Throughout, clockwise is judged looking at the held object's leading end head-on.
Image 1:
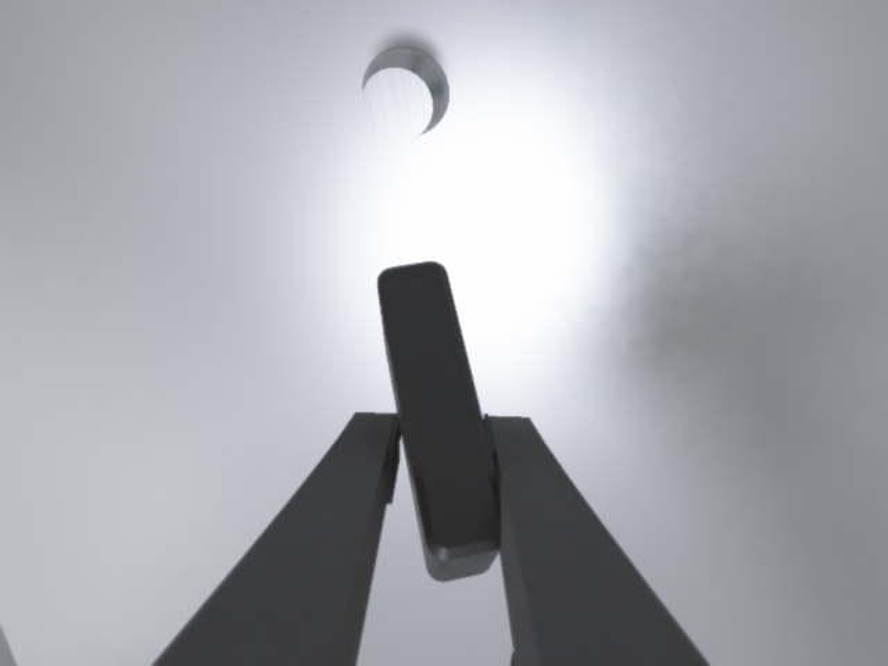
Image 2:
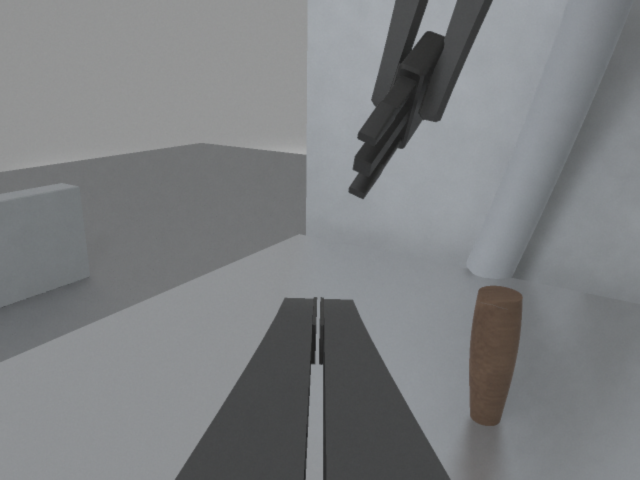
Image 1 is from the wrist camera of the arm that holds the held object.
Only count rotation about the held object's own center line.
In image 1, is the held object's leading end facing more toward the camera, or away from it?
away

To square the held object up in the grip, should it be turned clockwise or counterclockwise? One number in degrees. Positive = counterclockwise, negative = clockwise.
13

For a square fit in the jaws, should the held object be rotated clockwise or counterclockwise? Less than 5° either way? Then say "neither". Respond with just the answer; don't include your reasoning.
counterclockwise

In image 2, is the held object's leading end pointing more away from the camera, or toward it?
toward
